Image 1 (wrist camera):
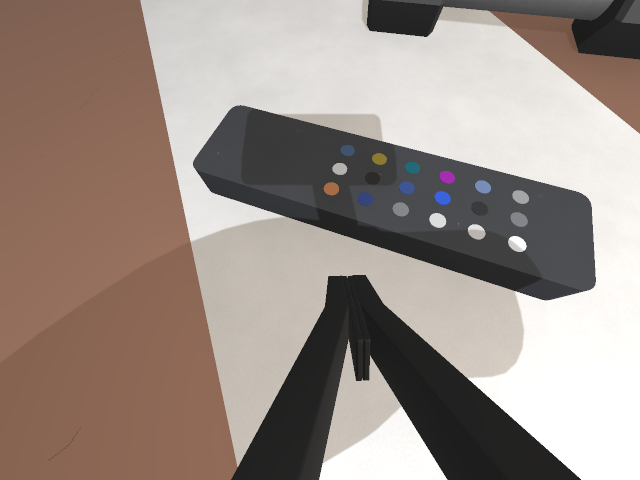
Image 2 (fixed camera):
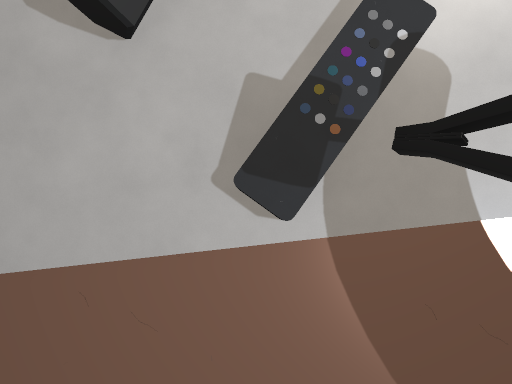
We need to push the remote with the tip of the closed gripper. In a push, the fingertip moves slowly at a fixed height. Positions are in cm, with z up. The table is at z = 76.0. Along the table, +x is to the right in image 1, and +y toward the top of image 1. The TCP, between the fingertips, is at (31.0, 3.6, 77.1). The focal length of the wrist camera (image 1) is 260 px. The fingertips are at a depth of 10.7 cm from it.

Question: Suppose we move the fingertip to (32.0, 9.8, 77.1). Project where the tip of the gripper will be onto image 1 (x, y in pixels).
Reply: (363, 170)

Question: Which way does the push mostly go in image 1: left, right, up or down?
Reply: up

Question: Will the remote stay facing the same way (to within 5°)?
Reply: No.

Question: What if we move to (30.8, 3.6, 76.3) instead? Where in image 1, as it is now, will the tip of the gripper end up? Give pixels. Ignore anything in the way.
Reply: (341, 294)

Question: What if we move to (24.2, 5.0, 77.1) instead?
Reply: (189, 260)
